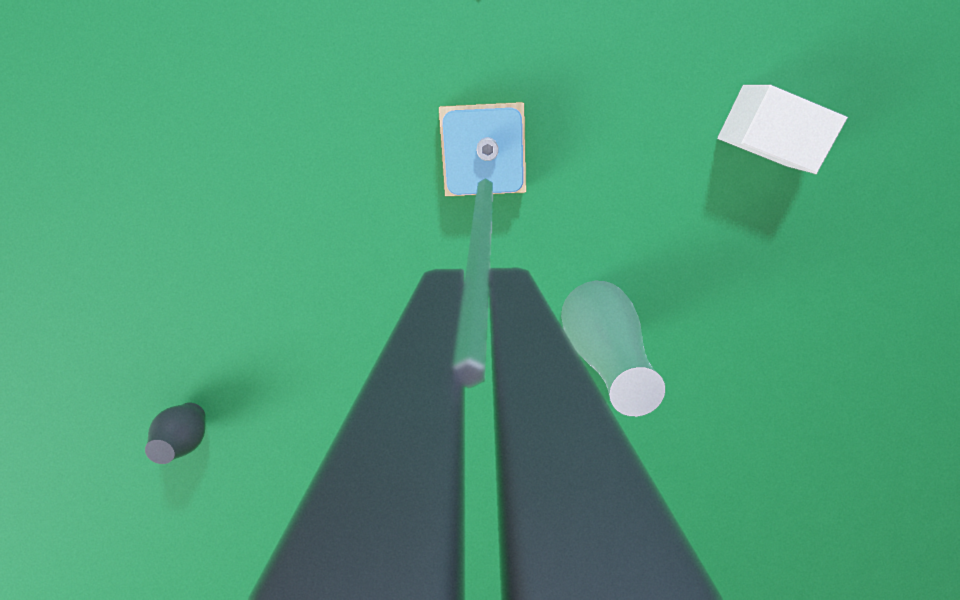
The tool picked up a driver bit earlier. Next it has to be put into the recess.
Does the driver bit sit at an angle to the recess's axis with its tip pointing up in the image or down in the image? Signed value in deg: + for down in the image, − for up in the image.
-7

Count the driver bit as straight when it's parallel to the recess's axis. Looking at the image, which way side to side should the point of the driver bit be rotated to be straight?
Left

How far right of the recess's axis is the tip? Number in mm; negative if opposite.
-2.2

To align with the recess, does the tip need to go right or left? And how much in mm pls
right, 2.2 mm

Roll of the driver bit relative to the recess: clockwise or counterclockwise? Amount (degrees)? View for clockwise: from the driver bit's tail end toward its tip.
clockwise, 2°

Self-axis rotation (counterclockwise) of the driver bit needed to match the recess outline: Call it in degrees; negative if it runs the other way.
2
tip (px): [485, 186]
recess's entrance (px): [487, 150]
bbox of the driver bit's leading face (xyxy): [477, 178, 493, 194]
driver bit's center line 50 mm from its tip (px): [476, 287]
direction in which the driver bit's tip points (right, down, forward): [0.02, -0.48, 0.88]
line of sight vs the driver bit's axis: 17°
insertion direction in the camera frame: [-0.02, -0.36, 0.93]

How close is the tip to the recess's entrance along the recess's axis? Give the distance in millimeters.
Can't tell exactly from nearly end-on: about 62 to 84 mm. A side view would settle it.
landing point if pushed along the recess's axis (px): [481, 148]
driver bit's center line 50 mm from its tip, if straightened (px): [492, 245]
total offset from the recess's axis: 2.3 mm
